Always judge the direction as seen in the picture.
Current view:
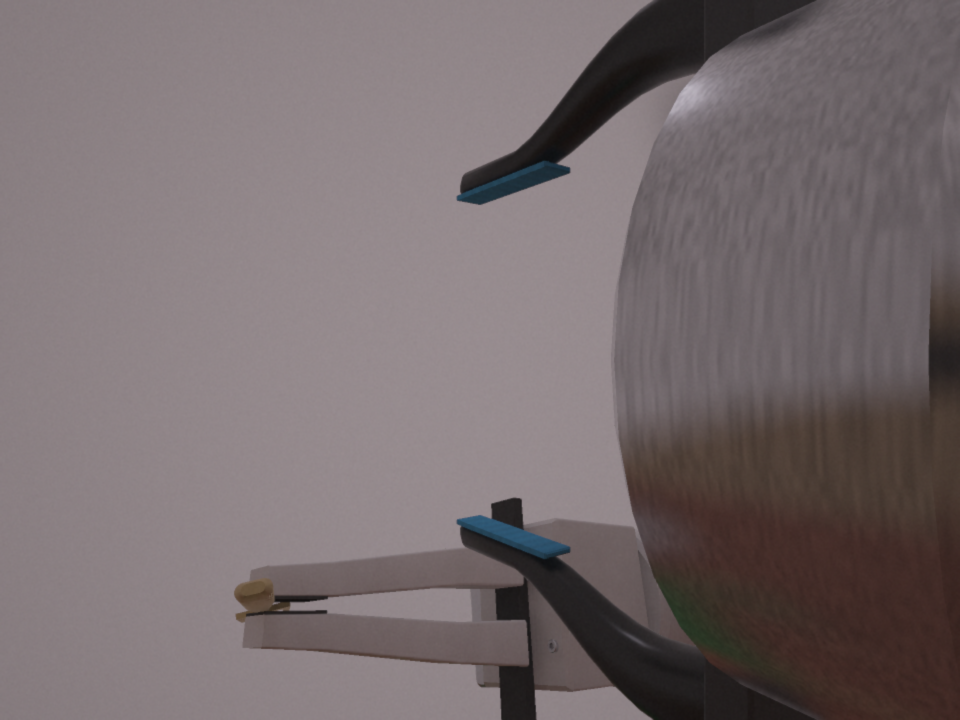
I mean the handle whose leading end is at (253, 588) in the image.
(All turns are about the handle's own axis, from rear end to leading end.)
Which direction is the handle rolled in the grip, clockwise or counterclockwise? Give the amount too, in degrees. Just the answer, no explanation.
Counterclockwise, 12°
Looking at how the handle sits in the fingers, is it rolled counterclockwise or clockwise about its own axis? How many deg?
Counterclockwise, 12°
